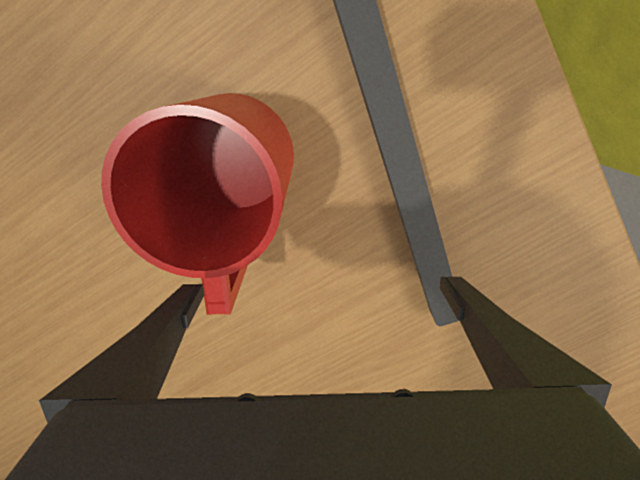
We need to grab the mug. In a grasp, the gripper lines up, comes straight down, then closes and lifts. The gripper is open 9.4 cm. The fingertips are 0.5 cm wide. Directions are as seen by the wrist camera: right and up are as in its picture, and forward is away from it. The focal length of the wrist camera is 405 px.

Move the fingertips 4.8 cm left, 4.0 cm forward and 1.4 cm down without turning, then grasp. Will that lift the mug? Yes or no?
Yes

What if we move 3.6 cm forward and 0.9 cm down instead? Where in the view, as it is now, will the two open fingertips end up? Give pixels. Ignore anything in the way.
(225, 298) and (417, 292)

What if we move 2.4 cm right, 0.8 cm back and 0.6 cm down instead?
(262, 306) and (510, 300)

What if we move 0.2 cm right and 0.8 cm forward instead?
(215, 286) and (440, 280)

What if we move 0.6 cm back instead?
(199, 290) and (444, 283)

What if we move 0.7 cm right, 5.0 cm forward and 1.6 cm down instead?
(245, 307) and (425, 302)

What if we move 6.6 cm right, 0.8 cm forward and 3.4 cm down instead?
(366, 367) and (591, 361)

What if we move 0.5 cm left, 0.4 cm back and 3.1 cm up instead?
(189, 211) and (429, 204)

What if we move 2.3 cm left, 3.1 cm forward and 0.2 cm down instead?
(175, 286) and (373, 280)
